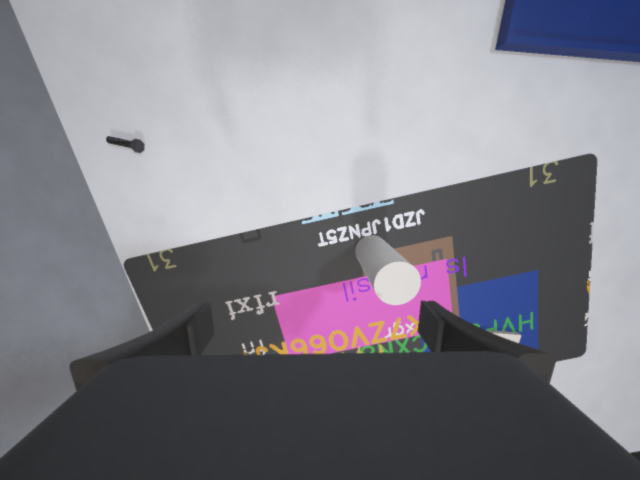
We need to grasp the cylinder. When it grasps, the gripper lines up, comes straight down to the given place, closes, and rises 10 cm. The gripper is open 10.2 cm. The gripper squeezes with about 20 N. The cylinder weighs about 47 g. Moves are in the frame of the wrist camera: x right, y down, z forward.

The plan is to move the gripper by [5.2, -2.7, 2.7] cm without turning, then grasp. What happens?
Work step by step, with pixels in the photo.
Open fingertips: [318, 258] and [484, 257]
Their height above the table: 7.7 cm
Way in: clear.
Between the pads: nothing. They close 0.3 cm short of it.
Answer: The fingers miss it, and close on air.

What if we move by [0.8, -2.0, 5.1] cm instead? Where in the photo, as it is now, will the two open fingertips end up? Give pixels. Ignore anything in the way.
[256, 266] and [400, 265]

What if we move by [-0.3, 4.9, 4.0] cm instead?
[234, 372] and [388, 370]

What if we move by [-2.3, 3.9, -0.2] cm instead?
[164, 400] and [374, 396]
